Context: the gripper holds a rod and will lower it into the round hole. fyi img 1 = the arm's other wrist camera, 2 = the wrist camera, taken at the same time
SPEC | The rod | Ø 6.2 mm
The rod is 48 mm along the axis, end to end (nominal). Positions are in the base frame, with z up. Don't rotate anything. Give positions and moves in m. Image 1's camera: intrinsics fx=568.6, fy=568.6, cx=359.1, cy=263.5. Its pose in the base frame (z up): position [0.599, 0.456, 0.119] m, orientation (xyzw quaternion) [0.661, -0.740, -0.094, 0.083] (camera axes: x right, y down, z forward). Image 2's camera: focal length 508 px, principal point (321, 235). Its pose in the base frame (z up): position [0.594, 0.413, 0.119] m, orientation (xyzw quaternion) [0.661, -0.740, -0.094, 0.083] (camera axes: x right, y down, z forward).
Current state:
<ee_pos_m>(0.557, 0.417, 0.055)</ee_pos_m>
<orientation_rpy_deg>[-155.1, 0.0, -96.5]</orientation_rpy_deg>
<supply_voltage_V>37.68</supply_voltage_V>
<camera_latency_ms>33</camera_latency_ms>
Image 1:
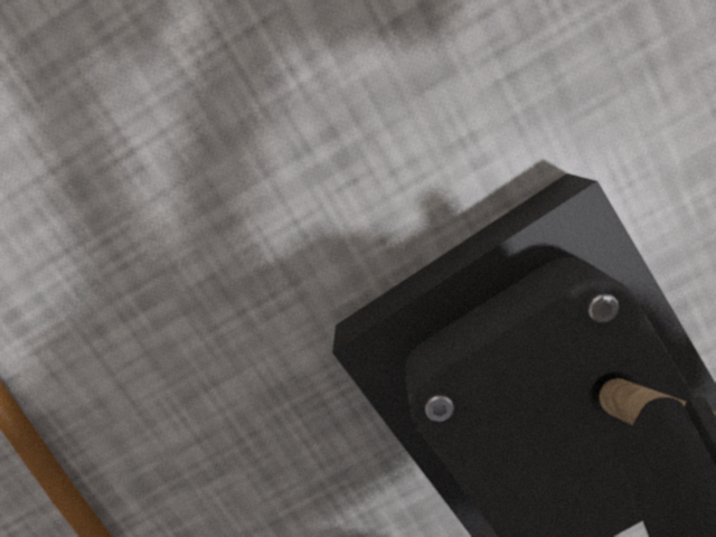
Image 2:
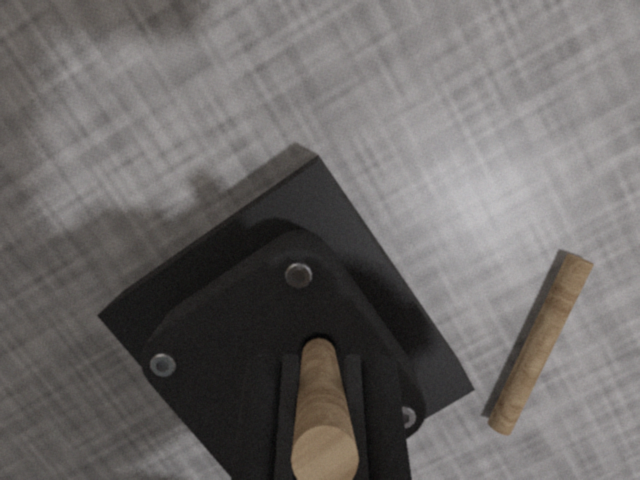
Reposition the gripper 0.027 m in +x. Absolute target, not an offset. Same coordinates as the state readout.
(0.584, 0.417, 0.055)
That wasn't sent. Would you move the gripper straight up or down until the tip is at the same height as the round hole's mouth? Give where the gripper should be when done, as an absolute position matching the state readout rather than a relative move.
(0.557, 0.417, 0.053)
